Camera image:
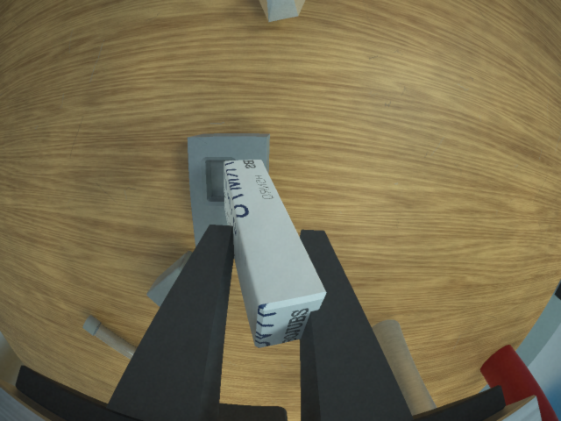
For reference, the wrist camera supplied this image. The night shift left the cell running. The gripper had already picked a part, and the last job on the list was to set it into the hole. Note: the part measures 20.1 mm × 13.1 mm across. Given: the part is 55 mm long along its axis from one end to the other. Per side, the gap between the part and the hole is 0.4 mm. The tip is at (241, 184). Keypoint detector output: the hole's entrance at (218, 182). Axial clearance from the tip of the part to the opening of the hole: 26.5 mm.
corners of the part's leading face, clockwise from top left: (225, 161), (259, 160), (255, 203), (226, 205)
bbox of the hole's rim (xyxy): [204, 160, 233, 203]
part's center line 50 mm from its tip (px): (280, 305)
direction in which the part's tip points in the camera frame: [-0.28, -0.61, 0.74]
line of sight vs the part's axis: 33°
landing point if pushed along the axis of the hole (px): (250, 169)
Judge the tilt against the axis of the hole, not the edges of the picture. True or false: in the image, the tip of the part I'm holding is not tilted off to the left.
False
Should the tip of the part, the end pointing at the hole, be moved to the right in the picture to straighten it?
Yes
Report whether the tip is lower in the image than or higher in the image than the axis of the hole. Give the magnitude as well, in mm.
higher, 6 mm
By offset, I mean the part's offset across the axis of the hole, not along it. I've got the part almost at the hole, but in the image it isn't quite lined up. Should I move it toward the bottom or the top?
bottom
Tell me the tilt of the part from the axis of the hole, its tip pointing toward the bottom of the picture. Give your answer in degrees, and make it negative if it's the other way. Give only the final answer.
-18
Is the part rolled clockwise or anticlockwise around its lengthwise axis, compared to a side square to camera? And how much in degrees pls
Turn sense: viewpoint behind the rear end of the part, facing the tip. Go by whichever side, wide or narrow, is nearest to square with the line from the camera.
clockwise, 16°
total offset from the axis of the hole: 16 mm
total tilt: 25°
